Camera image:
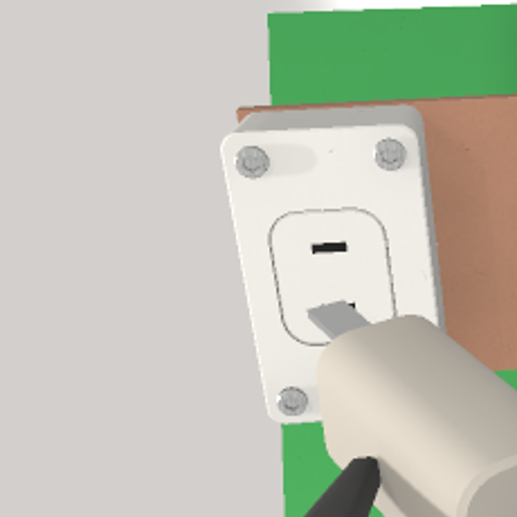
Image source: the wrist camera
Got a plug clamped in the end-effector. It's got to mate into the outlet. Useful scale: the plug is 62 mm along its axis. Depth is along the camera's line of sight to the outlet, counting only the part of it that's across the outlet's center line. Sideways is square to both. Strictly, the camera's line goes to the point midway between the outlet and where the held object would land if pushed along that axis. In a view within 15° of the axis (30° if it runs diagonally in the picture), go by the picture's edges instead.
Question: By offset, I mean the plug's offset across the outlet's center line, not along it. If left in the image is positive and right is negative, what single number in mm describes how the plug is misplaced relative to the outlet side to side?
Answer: -3 mm

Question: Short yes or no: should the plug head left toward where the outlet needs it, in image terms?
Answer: Yes

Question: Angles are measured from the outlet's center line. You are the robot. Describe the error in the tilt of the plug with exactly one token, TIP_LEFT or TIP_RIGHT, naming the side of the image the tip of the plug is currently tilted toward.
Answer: TIP_LEFT

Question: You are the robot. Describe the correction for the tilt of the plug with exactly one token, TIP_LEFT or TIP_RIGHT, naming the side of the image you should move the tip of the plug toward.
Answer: TIP_RIGHT

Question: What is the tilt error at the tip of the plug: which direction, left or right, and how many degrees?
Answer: Left, 30°

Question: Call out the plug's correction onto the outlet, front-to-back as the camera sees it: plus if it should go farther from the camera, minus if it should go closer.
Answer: +4 mm

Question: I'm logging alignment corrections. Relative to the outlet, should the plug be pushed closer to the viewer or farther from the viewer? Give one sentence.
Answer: It should be pushed farther from the viewer.

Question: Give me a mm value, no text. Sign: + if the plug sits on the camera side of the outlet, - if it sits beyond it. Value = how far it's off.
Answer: 4
